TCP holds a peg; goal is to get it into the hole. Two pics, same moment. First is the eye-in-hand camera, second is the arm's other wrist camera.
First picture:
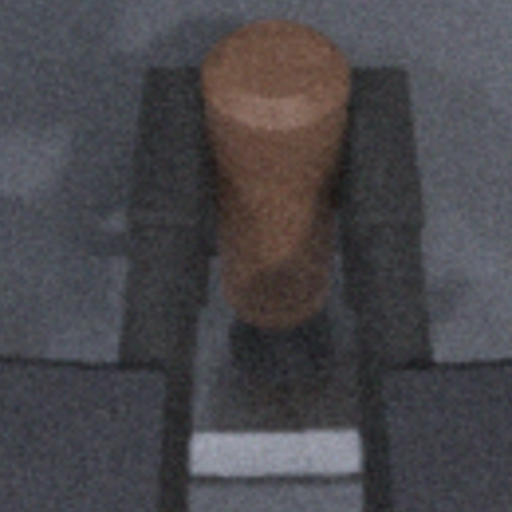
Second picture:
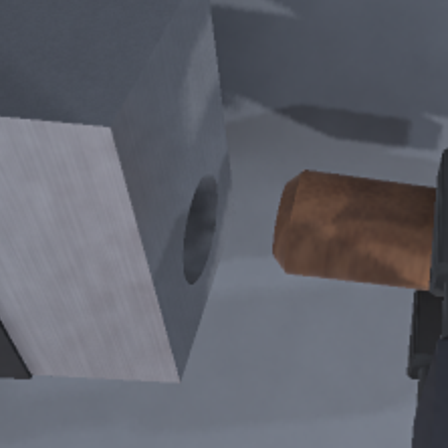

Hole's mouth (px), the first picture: (282,336)
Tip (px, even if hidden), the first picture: (275,288)
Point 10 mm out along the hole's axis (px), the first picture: (279,301)
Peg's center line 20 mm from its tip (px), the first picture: (275,203)
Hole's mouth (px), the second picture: (201,227)
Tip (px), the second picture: (281,219)
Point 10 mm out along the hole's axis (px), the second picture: (279,233)
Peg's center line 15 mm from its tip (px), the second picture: (391,233)
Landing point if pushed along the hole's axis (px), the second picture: (205,212)
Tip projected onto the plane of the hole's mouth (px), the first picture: (278,322)
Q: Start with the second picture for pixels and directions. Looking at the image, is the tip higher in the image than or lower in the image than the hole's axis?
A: Higher
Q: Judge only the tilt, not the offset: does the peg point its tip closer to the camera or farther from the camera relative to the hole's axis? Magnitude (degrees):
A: 1 deg closer
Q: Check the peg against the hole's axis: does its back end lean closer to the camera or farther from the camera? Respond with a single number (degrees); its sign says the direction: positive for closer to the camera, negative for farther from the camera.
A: -1
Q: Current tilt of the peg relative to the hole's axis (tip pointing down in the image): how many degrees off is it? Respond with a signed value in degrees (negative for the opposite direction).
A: -2
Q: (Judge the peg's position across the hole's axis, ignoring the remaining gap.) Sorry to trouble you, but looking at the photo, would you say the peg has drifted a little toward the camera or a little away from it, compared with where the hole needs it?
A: away
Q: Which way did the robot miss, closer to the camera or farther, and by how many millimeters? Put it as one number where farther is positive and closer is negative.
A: +1 mm
